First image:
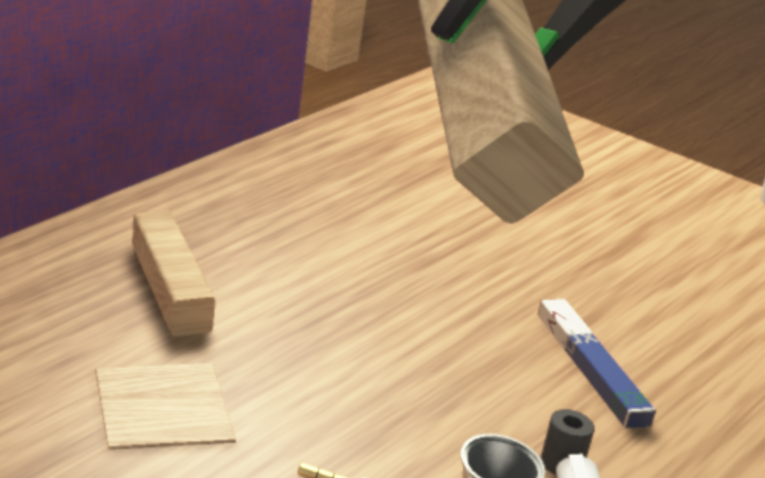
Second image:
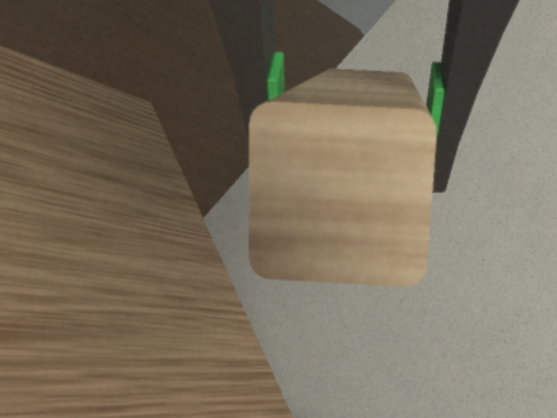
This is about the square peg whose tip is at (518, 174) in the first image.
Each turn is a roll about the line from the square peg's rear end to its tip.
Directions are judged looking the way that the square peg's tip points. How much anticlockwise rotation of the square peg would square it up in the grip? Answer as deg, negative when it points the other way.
-1

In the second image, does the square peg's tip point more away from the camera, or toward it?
Away

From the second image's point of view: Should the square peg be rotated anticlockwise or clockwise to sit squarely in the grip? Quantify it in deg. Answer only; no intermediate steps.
1 degree clockwise
